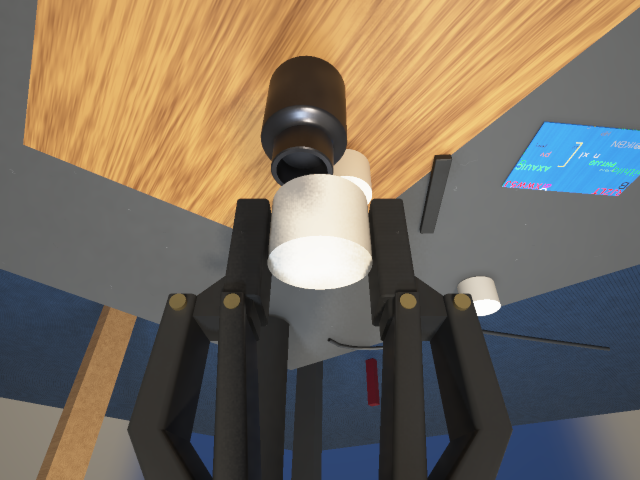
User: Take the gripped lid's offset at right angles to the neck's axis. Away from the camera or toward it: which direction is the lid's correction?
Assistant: Away from the camera.
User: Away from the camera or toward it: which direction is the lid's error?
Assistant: Toward the camera.
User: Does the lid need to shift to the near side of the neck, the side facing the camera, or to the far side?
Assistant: far
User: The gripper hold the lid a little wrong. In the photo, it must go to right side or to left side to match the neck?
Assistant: Left side
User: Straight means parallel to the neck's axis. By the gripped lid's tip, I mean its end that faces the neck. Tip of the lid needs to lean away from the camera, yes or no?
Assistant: Yes
